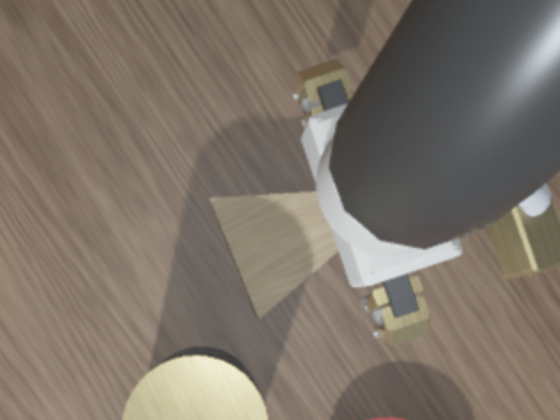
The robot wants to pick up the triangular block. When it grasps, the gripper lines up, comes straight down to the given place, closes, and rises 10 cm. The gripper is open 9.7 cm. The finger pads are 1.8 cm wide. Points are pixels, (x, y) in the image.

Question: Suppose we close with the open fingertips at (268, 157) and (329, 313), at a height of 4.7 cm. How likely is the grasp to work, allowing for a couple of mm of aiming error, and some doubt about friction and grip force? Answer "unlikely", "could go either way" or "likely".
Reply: unlikely
